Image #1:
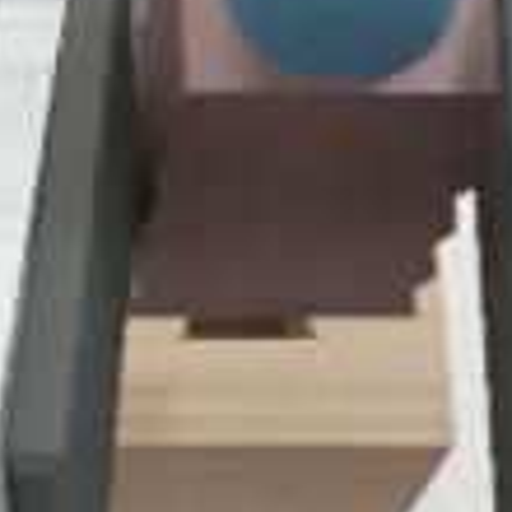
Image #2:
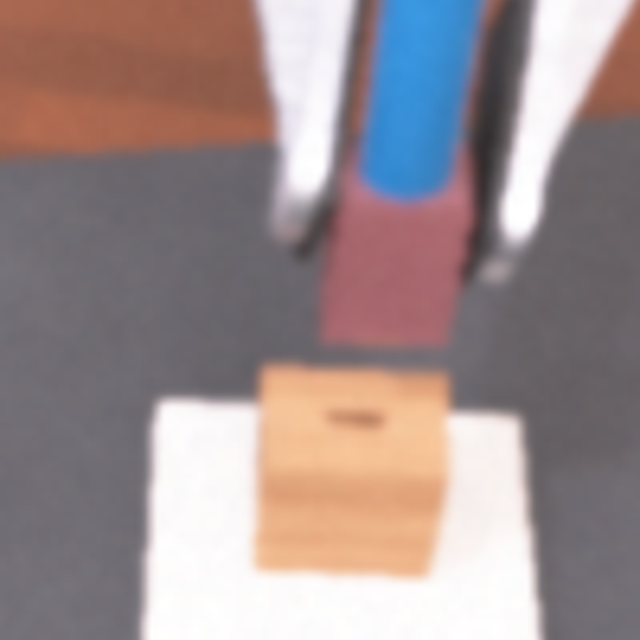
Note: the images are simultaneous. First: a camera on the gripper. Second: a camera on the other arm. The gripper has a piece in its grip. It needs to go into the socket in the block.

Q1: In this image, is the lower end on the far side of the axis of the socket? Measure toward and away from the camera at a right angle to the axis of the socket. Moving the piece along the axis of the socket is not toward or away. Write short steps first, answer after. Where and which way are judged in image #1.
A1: Image #1: lower end at (251, 266), socket at (248, 316)
Image #2: lower end at (379, 337), socket at (356, 417)
Let g be the gap along the axis, d the offset away from image #1's camera, and s the offset to the right in image #1
s ≈ -0.7 mm
In image #1 it looks 2.3 mm out along the axis: 0.37 g + 0.93 d + 0.01 s = 2.3
In image #2 it looks 9.0 mm out along the axis: 0.67 g - 0.72 d + 0.18 s = 9.0
Solving: g = 11.4 mm, d = -2.1 mm
Answer: no
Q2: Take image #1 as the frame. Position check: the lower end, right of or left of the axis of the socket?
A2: left
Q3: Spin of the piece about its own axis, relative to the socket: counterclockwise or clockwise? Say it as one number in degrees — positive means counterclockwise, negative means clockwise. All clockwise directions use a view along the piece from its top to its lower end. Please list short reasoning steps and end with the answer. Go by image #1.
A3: Across its lower end, its midline runs from (185, 265) to (316, 266)
Matched to the socket, that would run from (185, 265) to (316, 266)
So it's rolled about 0°
Answer: 0
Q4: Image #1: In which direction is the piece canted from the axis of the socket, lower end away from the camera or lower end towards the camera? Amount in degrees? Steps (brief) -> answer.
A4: If it were straight, the piece would be seen about 23° from end-on
It's seen about 26° from end-on
Its top leans 26 - 23 = 3° away from the camera, so its lower end points towards the camera
Answer: 3° towards
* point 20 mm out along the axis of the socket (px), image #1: (305, 161)
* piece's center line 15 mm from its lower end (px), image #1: (298, 120)
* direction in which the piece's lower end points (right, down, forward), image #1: [-0.14, 0.51, 0.85]
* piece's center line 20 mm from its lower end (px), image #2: (399, 211)
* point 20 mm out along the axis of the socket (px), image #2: (374, 292)
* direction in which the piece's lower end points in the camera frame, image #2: [0.04, 0.59, 0.81]
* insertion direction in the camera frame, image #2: [0.03, 0.63, 0.78]
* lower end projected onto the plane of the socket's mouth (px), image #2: (368, 406)
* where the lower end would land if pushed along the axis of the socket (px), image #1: (222, 346)
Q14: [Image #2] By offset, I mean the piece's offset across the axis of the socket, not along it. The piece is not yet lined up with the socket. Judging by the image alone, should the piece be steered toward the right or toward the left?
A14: Toward the left
